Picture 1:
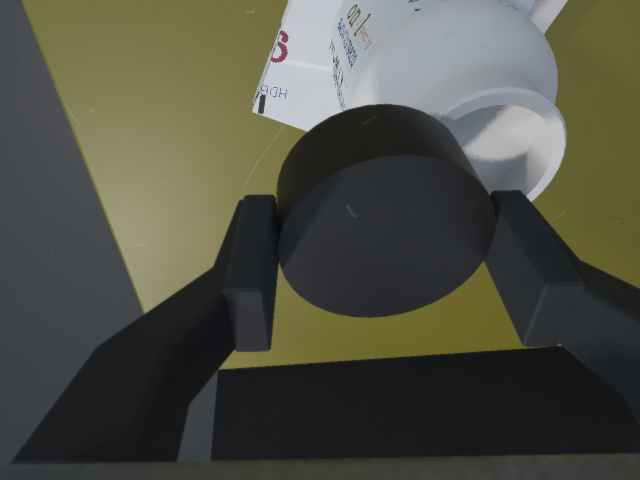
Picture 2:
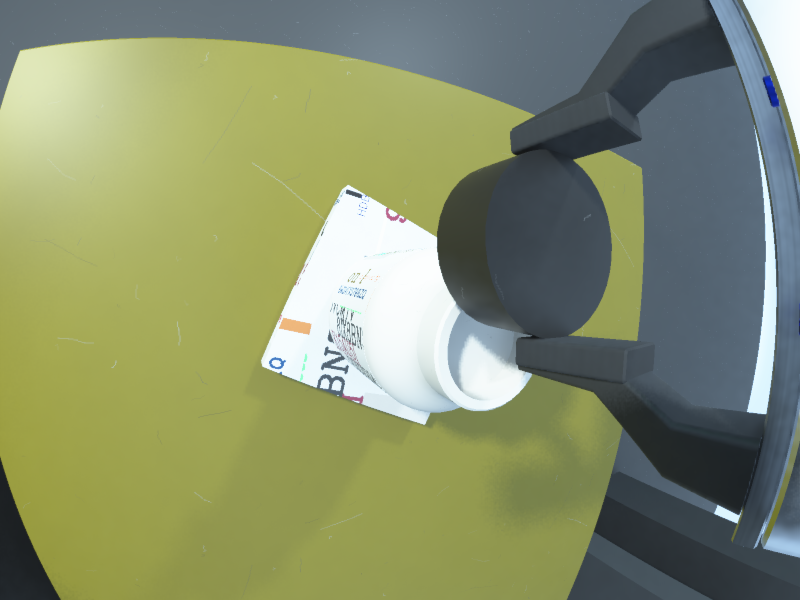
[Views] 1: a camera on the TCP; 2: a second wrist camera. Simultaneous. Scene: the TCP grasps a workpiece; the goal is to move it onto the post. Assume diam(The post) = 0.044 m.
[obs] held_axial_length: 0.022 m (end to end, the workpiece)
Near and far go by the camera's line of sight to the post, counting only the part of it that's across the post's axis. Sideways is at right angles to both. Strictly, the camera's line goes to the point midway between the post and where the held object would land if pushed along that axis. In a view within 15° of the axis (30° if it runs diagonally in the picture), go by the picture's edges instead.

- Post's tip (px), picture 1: x=483, y=168
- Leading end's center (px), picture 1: x=370, y=192
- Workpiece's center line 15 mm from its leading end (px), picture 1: x=381, y=229
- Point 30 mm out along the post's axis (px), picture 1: x=530, y=243
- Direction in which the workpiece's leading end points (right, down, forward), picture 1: [-0.09, -0.68, 0.73]
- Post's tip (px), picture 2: x=495, y=346
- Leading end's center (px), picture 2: x=506, y=246
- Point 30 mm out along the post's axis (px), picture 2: x=566, y=367
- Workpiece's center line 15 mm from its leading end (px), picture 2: x=541, y=244
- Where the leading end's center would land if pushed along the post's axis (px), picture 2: x=495, y=246
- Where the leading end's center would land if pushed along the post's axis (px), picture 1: x=367, y=180
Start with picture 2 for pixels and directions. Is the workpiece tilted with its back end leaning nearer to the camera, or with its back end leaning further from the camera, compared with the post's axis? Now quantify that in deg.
0°
